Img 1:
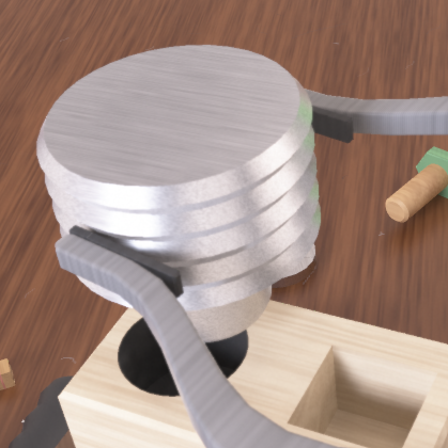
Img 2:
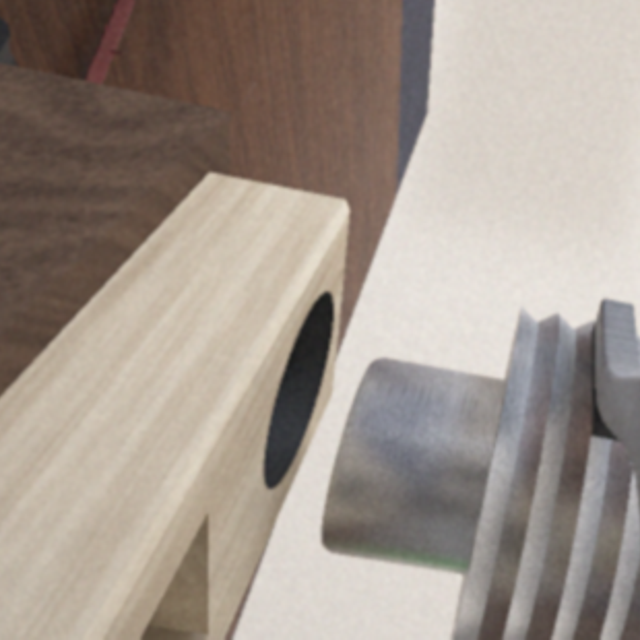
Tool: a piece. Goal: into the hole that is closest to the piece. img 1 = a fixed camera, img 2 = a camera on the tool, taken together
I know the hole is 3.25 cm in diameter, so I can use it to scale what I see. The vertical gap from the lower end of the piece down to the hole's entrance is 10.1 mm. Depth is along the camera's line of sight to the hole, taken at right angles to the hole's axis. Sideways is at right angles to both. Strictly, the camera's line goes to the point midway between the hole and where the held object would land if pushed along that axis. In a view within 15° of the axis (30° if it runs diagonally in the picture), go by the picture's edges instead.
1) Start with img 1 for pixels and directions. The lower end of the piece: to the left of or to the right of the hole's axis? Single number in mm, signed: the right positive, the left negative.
8.1
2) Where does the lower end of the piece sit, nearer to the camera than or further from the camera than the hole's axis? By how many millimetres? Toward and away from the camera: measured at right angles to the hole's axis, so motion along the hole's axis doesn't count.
4.3 mm further
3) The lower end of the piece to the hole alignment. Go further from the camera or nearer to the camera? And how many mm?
4.3 mm nearer
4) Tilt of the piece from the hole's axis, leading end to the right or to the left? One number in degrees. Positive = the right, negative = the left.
0
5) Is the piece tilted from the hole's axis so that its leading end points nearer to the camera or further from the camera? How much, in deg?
0 degrees
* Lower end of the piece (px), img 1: [207, 298]
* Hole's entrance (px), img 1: [182, 347]
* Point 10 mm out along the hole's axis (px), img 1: [176, 317]
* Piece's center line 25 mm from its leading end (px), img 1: [191, 217]
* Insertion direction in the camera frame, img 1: [0.12, 0.73, 0.67]
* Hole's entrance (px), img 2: [302, 386]
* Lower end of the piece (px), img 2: [351, 449]
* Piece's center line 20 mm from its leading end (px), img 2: [467, 469]
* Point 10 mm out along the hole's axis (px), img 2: [361, 397]
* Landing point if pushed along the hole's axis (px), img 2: [291, 439]
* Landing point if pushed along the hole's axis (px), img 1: [212, 328]
